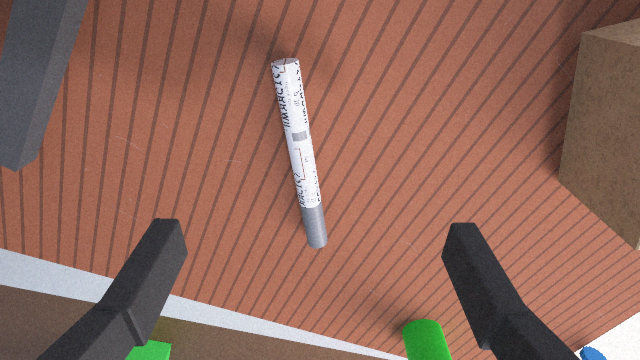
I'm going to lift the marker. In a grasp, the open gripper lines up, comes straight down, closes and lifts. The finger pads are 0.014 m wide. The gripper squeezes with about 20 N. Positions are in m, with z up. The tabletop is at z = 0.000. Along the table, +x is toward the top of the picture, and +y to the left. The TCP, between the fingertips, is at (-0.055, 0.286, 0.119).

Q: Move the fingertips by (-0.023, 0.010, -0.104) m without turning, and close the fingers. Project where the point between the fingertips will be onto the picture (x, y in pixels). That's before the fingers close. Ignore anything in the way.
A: (301, 153)

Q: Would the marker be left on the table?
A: Yes

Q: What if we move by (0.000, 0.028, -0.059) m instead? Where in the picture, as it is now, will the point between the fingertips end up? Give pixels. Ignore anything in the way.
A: (259, 156)

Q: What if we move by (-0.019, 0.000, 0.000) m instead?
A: (315, 277)
